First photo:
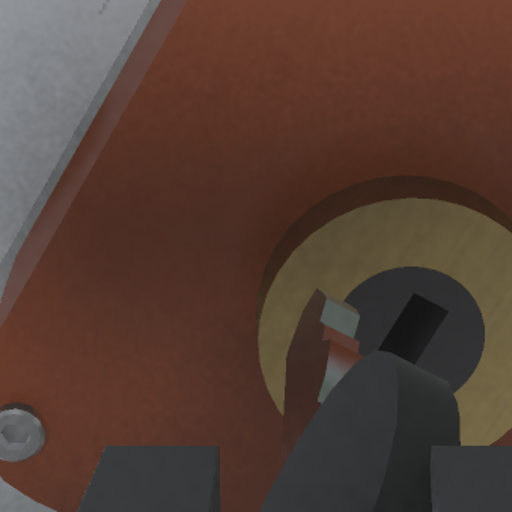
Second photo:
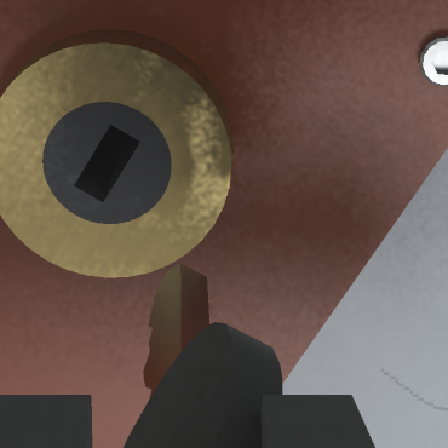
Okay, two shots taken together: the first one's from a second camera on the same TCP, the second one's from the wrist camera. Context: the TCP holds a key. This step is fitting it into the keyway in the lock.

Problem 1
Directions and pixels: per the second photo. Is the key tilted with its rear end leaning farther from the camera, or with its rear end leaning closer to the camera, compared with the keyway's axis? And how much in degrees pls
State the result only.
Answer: 1.3° closer
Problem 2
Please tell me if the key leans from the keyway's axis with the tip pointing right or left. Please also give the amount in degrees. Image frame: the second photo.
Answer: 3.7° left
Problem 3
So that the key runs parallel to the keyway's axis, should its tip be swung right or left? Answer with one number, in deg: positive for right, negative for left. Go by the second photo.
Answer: 3.7
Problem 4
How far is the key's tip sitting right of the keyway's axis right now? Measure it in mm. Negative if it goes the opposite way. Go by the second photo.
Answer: 9.2
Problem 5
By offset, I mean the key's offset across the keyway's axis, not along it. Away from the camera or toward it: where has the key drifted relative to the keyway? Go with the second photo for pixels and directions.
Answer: Away from it
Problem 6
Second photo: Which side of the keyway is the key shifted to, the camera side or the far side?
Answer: The far side, 6.0 mm.
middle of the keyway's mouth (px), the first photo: [407, 338]
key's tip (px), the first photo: [325, 307]
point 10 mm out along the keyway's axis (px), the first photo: [423, 396]
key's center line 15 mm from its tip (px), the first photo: [325, 406]
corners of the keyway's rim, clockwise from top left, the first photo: [413, 292], [449, 310], [401, 384], [366, 366]
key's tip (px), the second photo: [175, 286]
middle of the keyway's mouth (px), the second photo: [106, 163]
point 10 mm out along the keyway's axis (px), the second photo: [93, 200]
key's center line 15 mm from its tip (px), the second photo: [175, 366]
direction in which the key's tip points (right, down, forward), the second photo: [0.00, -0.28, 0.96]
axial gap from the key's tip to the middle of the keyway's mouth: 10.8 mm
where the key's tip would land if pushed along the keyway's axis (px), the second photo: [182, 240]
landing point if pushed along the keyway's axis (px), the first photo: [316, 251]
